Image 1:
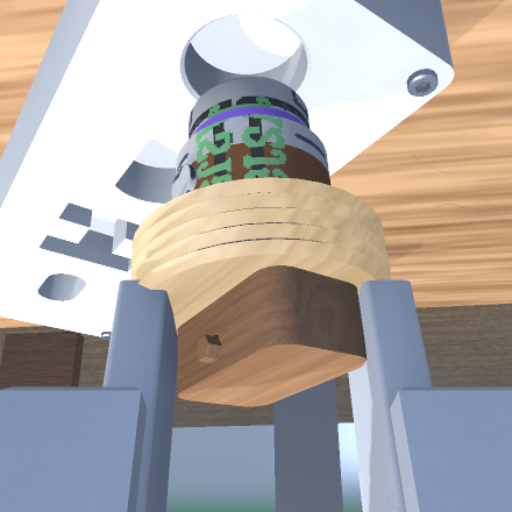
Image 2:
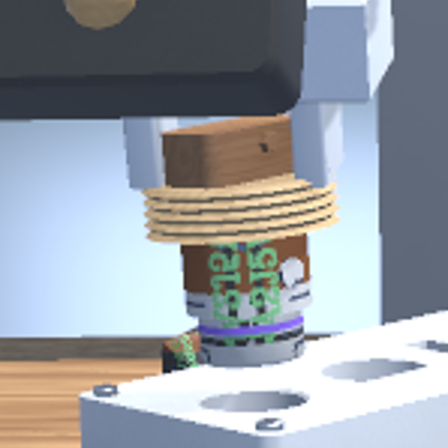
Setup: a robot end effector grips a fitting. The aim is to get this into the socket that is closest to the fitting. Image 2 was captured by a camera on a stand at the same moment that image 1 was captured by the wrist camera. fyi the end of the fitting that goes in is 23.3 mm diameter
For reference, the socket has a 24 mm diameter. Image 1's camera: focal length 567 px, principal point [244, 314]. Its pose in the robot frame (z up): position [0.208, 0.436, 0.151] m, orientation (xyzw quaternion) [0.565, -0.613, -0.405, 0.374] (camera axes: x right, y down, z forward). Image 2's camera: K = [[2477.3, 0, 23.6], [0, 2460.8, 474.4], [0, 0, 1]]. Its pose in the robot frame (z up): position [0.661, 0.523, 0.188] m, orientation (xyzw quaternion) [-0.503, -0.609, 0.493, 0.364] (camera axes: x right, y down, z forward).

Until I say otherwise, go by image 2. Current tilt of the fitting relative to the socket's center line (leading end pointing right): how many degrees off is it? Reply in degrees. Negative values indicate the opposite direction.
3
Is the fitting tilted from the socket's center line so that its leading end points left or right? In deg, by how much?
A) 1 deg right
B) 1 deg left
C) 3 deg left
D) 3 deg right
D
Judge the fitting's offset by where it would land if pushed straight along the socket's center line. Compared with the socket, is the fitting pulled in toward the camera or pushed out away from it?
Pushed out
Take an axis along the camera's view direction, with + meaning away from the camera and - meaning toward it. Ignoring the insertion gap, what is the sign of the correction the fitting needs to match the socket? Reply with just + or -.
-
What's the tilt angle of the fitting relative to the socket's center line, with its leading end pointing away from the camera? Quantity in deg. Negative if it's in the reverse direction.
-1
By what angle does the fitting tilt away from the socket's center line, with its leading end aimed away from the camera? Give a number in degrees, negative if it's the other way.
-1
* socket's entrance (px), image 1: [245, 71]
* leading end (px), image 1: [248, 120]
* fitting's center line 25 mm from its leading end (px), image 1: [256, 230]
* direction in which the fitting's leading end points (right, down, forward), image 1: [-0.05, -0.92, 0.39]
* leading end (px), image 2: [253, 357]
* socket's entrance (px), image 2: [252, 399]
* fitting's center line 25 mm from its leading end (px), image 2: [244, 248]
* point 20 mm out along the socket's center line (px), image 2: [250, 311]
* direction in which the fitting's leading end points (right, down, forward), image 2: [0.10, 0.97, 0.23]
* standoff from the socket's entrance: 8.7 mm
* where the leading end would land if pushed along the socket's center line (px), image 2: [254, 395]
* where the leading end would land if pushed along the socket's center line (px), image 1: [248, 86]
